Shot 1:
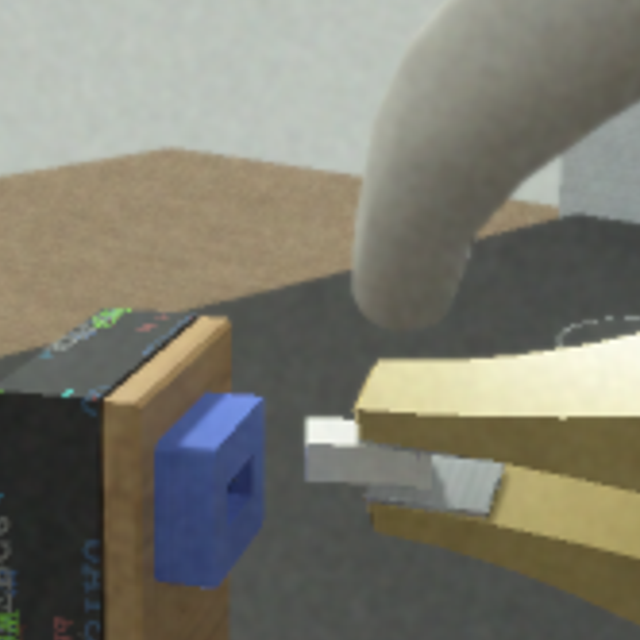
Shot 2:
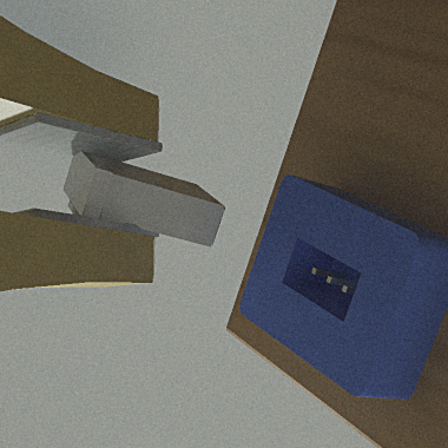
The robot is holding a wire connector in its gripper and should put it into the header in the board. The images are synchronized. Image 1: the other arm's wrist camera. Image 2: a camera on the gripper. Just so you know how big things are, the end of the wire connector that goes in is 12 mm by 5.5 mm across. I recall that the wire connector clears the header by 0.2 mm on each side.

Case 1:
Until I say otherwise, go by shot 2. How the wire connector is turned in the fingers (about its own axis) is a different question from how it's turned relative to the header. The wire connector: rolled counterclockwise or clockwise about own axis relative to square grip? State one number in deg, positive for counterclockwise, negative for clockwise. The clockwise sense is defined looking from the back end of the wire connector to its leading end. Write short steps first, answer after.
Across its leading end, its midline runs from x=198, y=234 to x=212, y=195
Square in the fingers, that would run from x=202, y=235 to x=209, y=194
So it's rolled about 24° clockwise
Final answer: -24

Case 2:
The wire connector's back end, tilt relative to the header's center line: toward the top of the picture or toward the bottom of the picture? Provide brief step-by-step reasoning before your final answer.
Leading end at x=205, y=214
10 mm back along its center line: x=133, y=194
If it were straight, that would be at x=139, y=200
The difference has a component of 4.7 px toward the top of the picture
At about 8.02 px/mm, that's 4.7 / 8.02 = 0.6 mm
Its back end leans asin(0.6 / 10) = 3° that way, so its leading end points toward the bottom of the picture
Final answer: up

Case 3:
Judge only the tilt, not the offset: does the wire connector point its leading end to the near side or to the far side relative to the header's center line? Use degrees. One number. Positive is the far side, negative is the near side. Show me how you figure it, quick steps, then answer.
If it were straight, the wire connector would be seen about 57° from end-on
It's seen about 69° from end-on
Its back end leans 69 - 57 = 12° to the far side, so its leading end points to the near side
Final answer: -12

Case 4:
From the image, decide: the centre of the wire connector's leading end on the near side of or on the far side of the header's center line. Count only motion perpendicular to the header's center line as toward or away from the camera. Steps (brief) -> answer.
Shot 2: leading end at x=205, y=214, header at x=319, y=278
Shot 1: leading end at x=305, y=448, header at x=240, y=489
Let g be the gap along the axis, d the offset away from shot 2's camera, and s the offset downward in shot 2
s ≈ -4.8 mm
In shot 2 it looks 16.2 mm out along the axis: 0.75 g + 0.66 d + 0.02 s = 16.2
In shot 1 it looks 8.5 mm out along the axis: 0.97 g + 0.2 d - 0.13 s = 8.5
Solving: g = 4.0 mm, d = 20.2 mm
Final answer: far side
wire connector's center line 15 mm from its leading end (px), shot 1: x=413, y=452
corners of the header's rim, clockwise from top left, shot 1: x=252, y=454, x=252, y=495, x=228, y=526, x=228, y=483
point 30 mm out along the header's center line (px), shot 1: x=470, y=513
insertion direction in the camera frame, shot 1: [-0.94, -0.08, 0.34]
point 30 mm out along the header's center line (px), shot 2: x=86, y=235
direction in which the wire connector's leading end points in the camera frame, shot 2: [0.86, 0.21, 0.46]
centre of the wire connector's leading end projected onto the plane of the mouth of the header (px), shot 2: x=229, y=220
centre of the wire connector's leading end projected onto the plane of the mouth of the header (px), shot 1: x=278, y=446
